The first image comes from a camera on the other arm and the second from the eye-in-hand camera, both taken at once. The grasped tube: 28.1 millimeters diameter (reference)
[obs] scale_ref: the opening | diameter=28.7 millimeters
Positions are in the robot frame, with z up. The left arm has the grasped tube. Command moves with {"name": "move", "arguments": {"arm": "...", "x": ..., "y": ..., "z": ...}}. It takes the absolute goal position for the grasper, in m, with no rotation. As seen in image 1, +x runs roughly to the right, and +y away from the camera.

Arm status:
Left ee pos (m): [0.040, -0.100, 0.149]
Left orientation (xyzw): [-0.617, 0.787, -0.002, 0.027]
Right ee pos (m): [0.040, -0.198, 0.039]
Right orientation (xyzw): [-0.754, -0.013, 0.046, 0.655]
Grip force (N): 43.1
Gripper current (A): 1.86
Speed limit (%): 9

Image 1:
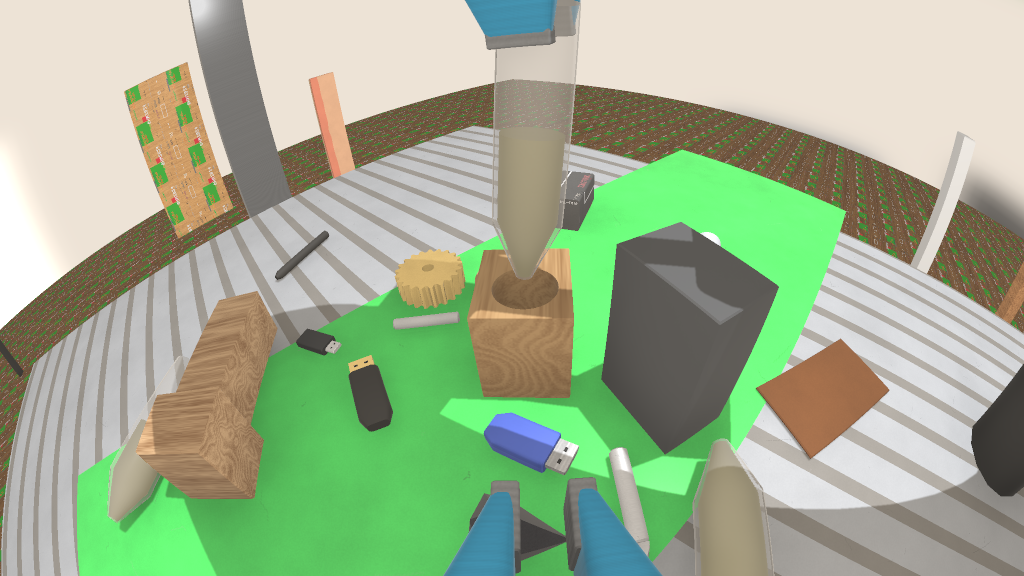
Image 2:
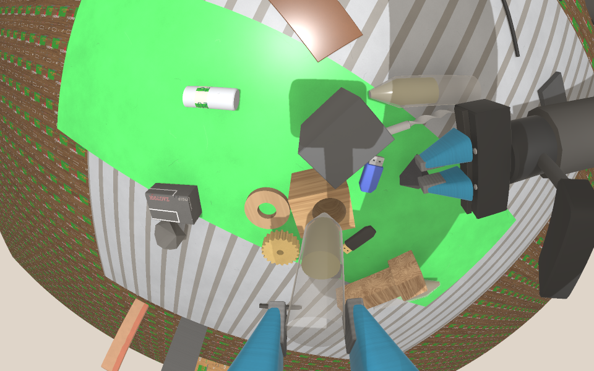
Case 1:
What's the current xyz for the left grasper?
[0.040, -0.100, 0.149]

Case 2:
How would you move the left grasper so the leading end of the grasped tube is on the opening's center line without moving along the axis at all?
{"name": "move", "arguments": {"arm": "left", "x": 0.040, "y": -0.104, "z": 0.149}}
